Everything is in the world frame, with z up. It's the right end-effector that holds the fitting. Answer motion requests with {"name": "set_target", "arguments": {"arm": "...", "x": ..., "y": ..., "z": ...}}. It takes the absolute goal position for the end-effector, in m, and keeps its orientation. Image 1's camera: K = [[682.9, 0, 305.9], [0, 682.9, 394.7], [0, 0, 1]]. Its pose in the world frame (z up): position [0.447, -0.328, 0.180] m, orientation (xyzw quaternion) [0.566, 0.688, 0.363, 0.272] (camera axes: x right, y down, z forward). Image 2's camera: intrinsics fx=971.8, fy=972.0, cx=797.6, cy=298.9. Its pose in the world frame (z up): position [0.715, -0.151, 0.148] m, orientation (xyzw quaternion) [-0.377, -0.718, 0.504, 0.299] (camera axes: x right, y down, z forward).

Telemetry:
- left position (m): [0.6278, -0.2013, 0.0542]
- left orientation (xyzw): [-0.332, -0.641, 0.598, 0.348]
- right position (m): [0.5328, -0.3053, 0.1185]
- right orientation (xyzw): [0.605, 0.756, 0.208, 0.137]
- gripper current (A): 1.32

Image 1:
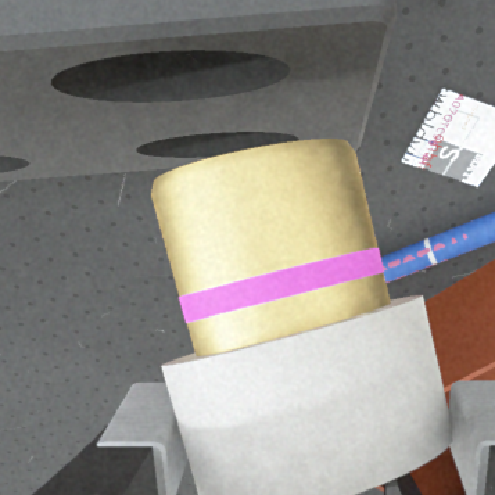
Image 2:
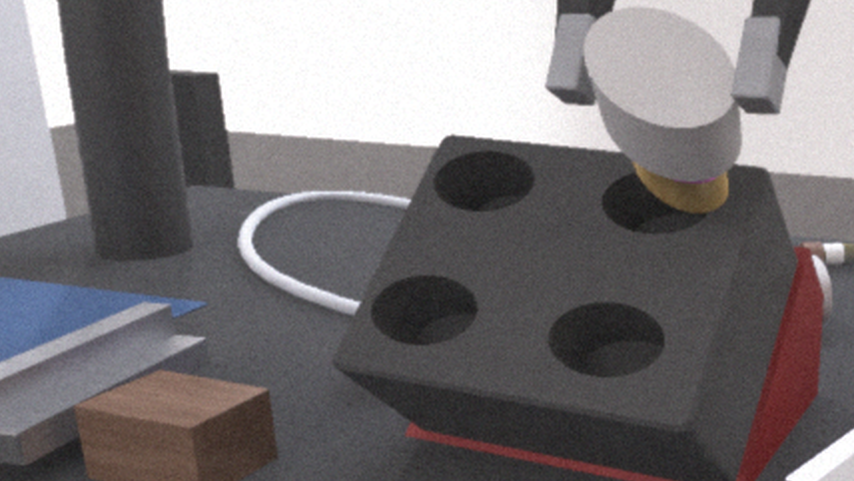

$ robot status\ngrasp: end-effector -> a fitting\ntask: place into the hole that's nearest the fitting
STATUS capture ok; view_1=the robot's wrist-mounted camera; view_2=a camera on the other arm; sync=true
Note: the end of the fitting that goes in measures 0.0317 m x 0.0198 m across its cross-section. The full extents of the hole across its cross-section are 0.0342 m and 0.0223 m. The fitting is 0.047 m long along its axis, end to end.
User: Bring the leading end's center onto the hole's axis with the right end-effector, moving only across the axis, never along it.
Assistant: {"name": "set_target", "arguments": {"arm": "right", "x": 0.5369, "y": -0.3156, "z": 0.1174}}
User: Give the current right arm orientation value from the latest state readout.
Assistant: [0.605, 0.756, 0.208, 0.137]
